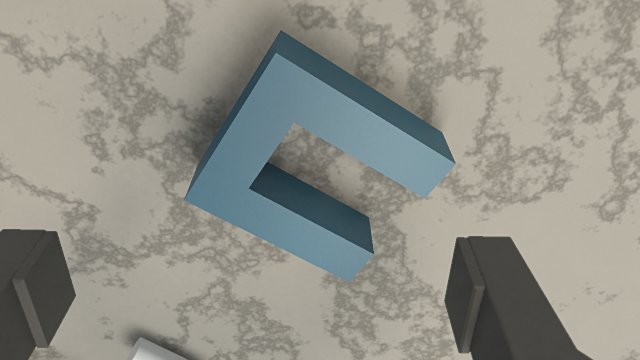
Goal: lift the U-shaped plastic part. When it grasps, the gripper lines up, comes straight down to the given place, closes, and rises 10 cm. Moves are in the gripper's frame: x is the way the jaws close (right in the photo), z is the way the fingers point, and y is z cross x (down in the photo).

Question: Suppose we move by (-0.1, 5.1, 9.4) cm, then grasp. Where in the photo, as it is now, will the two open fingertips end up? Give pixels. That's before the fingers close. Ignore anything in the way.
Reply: (182, 209) and (384, 212)

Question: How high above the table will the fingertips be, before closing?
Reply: 1.8 cm

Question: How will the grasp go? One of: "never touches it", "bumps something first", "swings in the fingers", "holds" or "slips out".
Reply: holds

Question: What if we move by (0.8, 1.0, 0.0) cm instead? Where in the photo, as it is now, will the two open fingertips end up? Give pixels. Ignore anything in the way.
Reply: (112, 296) and (478, 301)

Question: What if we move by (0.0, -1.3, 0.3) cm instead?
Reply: (60, 209) and (455, 215)

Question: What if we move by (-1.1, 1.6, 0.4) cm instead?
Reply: (46, 300) and (393, 305)

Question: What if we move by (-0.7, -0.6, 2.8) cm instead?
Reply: (79, 173) and (405, 178)
